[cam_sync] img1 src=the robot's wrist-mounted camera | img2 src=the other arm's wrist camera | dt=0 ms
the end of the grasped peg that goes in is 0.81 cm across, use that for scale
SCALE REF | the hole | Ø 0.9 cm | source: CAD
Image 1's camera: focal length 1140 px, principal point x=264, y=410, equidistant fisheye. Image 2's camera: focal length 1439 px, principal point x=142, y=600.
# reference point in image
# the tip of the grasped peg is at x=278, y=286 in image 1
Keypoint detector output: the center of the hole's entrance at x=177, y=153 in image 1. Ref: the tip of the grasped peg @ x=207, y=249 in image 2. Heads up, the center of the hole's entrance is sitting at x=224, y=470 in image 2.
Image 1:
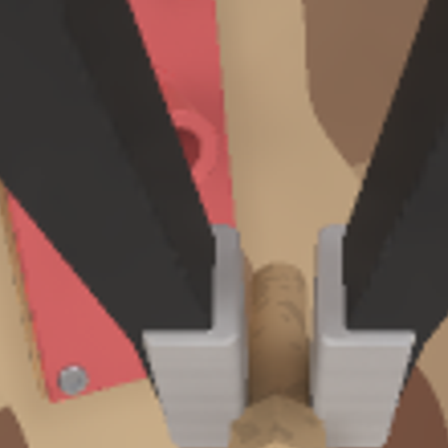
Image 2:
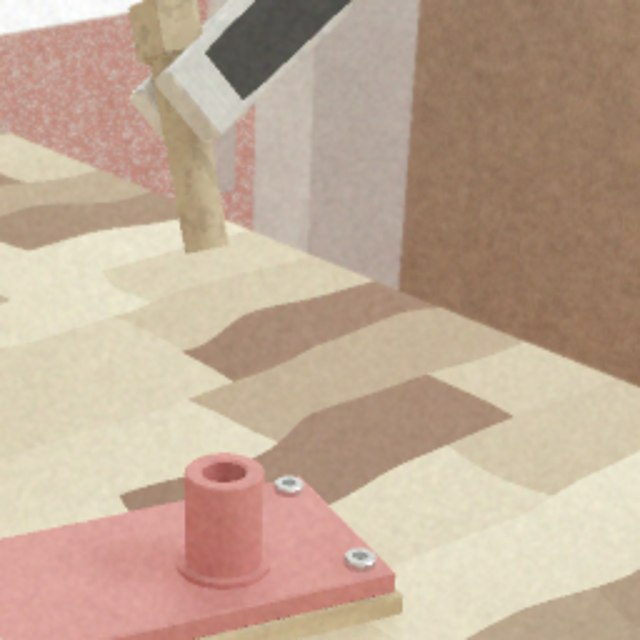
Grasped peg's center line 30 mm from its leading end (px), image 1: x=278, y=415
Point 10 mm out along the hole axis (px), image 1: x=194, y=173
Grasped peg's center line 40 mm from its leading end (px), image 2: x=165, y=18
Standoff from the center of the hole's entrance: 46 mm
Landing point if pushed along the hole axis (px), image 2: x=207, y=475
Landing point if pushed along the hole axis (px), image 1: x=183, y=172
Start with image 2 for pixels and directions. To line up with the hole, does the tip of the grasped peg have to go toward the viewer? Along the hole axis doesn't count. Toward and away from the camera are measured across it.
No
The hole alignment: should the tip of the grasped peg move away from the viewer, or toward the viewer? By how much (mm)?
Away, 2 mm
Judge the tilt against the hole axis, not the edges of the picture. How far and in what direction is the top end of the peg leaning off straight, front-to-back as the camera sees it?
19.3° away from the camera
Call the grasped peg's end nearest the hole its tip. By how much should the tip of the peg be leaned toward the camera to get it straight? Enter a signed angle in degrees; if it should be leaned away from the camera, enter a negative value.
-19.3°
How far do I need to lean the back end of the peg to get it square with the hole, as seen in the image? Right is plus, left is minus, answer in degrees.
10.5°
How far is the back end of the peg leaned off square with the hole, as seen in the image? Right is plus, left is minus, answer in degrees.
-10.5°
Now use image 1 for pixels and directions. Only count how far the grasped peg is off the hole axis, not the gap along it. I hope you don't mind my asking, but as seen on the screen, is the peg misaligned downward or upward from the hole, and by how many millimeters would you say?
Downward, 4 mm
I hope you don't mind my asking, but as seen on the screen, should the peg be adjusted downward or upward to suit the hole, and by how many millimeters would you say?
Upward, 4 mm
